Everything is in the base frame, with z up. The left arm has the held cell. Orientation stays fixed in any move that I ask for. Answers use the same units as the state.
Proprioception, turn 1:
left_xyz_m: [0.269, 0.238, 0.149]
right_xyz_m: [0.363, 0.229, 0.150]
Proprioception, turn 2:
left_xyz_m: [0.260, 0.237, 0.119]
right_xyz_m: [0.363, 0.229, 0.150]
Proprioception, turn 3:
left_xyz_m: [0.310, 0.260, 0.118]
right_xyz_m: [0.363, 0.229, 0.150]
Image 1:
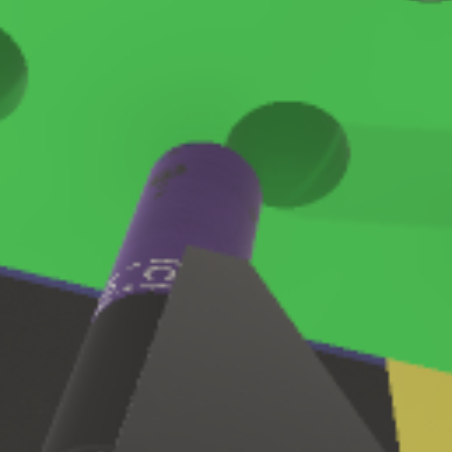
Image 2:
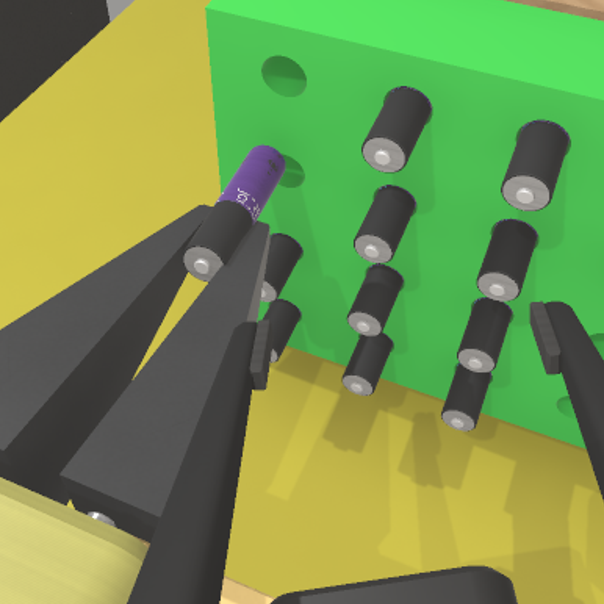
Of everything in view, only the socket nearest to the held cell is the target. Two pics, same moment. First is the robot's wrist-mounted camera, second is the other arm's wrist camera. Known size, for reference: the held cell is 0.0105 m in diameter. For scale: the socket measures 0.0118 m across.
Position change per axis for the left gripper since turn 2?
[0.050, 0.023, -0.001]
